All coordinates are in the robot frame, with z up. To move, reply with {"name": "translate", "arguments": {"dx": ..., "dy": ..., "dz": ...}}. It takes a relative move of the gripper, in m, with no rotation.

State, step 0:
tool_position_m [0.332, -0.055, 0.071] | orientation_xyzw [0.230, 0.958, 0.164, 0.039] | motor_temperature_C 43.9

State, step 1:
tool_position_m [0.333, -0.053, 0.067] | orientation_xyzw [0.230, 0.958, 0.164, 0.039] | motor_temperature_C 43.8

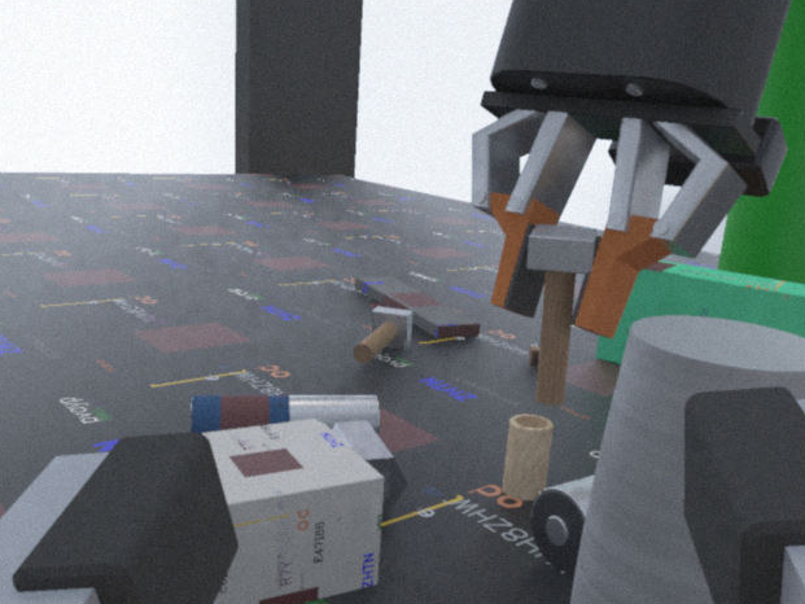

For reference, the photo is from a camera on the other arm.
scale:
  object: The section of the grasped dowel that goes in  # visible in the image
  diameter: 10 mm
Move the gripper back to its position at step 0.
{"name": "translate", "arguments": {"dx": -0.001, "dy": -0.002, "dz": 0.004}}
